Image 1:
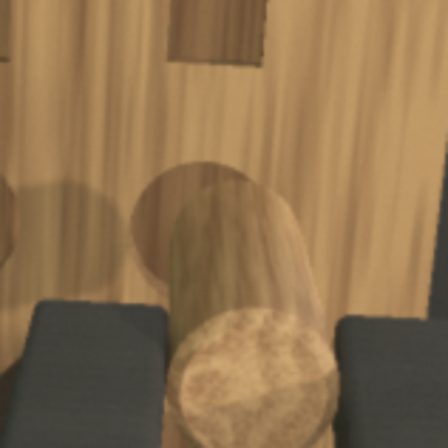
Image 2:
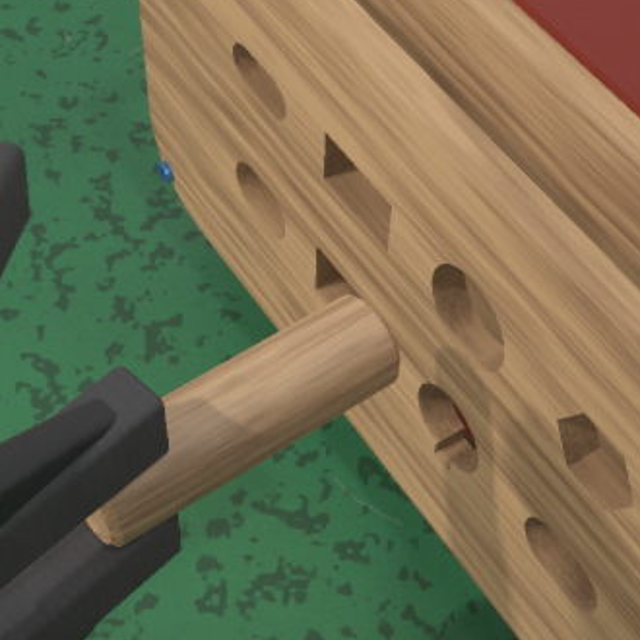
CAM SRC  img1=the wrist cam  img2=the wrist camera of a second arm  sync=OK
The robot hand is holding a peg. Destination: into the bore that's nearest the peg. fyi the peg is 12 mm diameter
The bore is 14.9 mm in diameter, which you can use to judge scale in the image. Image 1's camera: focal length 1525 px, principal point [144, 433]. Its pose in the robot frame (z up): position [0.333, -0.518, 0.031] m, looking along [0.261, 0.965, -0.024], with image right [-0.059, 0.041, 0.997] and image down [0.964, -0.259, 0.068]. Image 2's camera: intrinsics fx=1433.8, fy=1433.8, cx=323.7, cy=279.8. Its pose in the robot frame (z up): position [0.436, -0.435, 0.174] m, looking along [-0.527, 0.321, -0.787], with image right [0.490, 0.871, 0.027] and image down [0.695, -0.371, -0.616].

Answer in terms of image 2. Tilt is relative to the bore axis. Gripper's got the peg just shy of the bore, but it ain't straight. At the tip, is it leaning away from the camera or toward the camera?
Away
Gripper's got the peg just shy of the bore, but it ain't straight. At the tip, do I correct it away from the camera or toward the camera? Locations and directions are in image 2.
Toward
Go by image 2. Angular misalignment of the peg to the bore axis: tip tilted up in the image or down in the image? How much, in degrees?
up, 2.3°
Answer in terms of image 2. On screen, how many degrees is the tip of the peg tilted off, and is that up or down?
2.3°, up
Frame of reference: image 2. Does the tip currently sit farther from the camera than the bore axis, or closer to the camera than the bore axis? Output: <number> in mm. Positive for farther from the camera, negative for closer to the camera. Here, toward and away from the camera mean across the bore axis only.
-1.6
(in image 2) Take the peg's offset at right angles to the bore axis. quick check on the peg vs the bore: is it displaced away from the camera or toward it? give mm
toward the camera, 1.6 mm
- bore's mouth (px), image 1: [202, 235]
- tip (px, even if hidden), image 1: [235, 241]
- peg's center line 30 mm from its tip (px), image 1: [247, 348]
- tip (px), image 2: [374, 336]
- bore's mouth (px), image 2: [467, 318]
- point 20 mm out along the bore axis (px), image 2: [332, 390]
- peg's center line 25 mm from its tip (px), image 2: [199, 437]
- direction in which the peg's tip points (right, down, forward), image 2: [0.80, -0.44, 0.41]
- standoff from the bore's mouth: 12.7 mm
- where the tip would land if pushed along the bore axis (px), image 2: [459, 291]
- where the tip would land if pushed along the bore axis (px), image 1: [233, 215]
